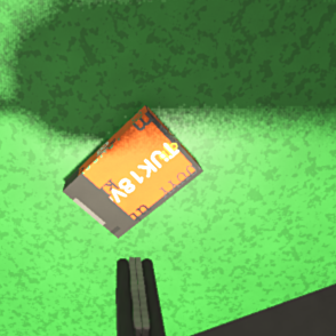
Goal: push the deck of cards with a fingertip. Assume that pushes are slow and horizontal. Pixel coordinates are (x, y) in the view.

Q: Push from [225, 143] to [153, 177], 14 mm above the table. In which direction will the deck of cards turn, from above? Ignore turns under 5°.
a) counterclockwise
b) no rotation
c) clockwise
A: c

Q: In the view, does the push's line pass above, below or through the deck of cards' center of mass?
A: Below it
